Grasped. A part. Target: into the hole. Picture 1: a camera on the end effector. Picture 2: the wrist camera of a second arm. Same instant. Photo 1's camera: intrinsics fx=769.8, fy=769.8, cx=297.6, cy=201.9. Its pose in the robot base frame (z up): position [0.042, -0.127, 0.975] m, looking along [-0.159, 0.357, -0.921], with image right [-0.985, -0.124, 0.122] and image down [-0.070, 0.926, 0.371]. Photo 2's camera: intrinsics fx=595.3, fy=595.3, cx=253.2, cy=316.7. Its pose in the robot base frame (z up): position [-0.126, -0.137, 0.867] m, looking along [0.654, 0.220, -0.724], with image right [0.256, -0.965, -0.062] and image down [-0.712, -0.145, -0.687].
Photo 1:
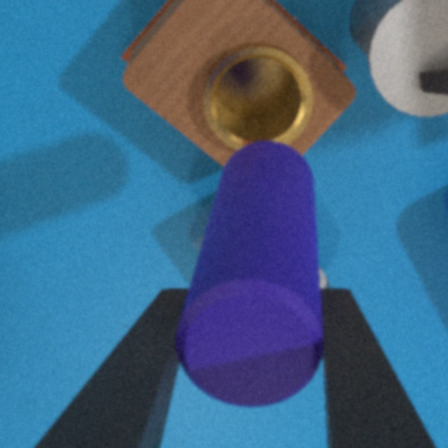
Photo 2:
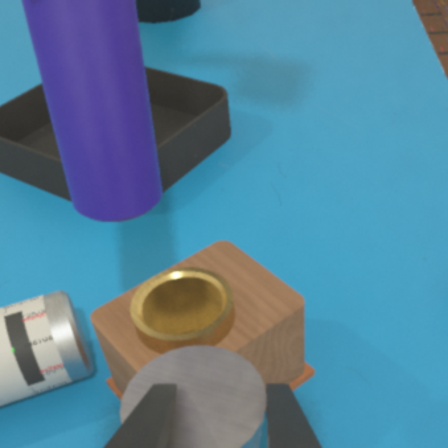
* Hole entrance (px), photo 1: [258, 101]
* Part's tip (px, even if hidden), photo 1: [267, 183]
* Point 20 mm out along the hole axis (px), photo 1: [263, 117]
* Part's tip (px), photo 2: [119, 202]
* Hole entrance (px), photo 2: [181, 301]
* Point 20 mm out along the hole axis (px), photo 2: [173, 260]
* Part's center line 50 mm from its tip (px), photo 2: [86, 36]
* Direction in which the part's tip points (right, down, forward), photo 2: [0.03, 0.77, 0.64]
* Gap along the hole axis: 43.3 mm
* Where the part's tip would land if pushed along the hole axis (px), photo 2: [145, 298]
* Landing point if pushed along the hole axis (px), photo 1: [257, 141]
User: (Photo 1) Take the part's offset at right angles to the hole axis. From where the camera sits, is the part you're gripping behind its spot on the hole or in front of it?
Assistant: Behind
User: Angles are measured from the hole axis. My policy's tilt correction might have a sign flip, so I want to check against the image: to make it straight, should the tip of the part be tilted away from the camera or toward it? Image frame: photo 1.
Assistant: The tip should be tilted toward the camera.
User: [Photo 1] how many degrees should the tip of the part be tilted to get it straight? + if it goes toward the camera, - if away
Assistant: +2°
